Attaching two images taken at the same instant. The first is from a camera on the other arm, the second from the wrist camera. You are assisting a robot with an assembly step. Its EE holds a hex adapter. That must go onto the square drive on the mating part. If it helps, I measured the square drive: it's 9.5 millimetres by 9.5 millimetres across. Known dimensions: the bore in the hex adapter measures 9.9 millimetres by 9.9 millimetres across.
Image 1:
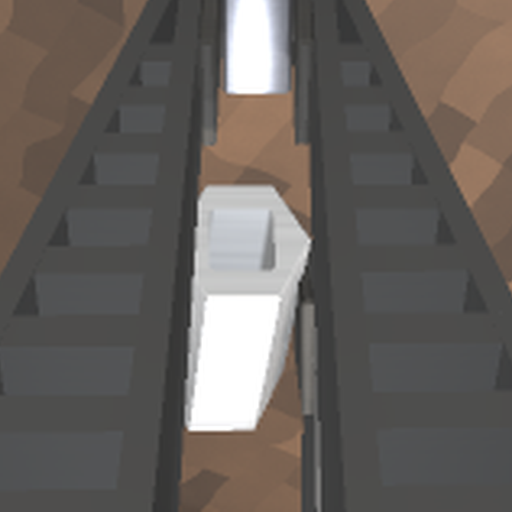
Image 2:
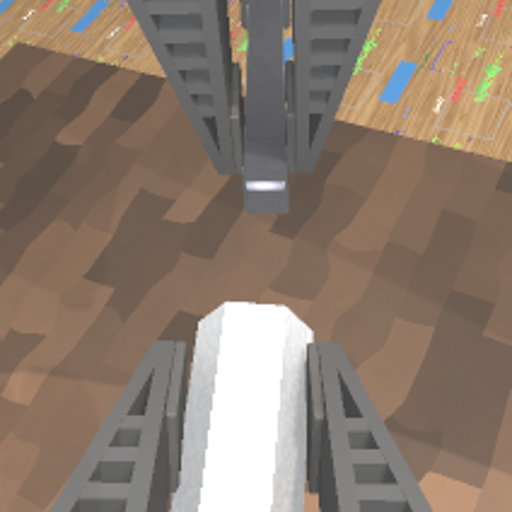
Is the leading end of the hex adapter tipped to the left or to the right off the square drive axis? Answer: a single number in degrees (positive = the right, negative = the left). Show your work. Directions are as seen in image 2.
Leading end at [255, 325]
30 mm back along its center line: [238, 496]
If it were straight, that would be at [254, 483]
The difference has a component of 16.1 px to the left
At about 6.28 px/mm, that's 16.1 / 6.28 = 2.6 mm
Its rear end leans asin(2.6 / 30) = 5° that way, so its leading end points to the right
Answer: 5
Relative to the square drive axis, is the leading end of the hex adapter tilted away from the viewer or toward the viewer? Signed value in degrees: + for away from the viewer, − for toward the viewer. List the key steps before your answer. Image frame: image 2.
If it were straight, the hex adapter would be seen about 54° from end-on
It's seen about 65° from end-on
Its rear end leans 65 - 54 = 11° away from the viewer, so its leading end points toward the viewer
Answer: -11
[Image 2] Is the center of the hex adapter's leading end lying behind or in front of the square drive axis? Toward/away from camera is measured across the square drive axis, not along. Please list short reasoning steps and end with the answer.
Image 2: leading end at [255, 325], square drive at [266, 201]
Image 1: leading end at [241, 238], square drive at [256, 76]
Let g be the gap along the axis, d the offset away from image 2's camera, and s the offset to the right in image 2
s ≈ -1.9 mm
In image 2 it looks 22.8 mm out along the axis: 0.71 g + 0.7 d + 0.01 s = 22.8
In image 1 it looks 23.4 mm out along the axis: 0.78 g - 0.63 d - 0.03 s = 23.4
Solving: g = 30.9 mm, d = 1.2 mm
Answer: behind
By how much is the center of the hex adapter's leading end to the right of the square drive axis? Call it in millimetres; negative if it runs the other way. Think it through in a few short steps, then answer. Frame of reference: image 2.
Leading end at [255, 325], square drive at [266, 201]
Gap along the axis ≈ 30.9 mm
Pushed straight on, it lands at [257, 205]
Its miss has a component of 8.8 px to the left
Scale that way ≈ 4.7 px/mm
Offset = 8.8 / 4.7 = 1.9 mm
Answer: -1.9
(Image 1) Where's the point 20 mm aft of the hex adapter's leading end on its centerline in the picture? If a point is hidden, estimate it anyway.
[230, 313]
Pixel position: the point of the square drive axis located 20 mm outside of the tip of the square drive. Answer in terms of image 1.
[255, 187]
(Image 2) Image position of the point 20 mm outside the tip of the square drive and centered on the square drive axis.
[266, 275]
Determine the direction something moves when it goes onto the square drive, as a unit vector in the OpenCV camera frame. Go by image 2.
[-0.01, -0.68, 0.74]
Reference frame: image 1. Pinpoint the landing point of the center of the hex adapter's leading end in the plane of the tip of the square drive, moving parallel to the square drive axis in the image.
[243, 71]
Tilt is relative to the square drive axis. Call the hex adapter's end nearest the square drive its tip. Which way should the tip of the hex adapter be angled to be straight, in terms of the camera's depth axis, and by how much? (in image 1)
Away from the camera, 11°
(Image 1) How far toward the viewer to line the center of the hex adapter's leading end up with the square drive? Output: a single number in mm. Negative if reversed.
1.1
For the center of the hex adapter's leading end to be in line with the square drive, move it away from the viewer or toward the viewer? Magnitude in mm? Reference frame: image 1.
1.1 mm toward
